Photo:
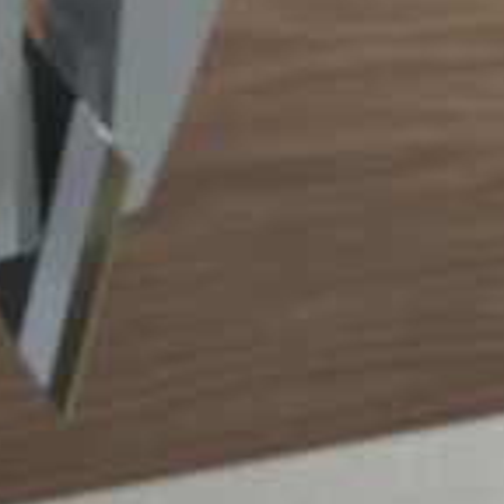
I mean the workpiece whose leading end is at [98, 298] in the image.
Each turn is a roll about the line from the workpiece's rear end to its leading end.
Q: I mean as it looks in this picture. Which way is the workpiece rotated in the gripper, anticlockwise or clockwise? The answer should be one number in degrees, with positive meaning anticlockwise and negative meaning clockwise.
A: -14.0
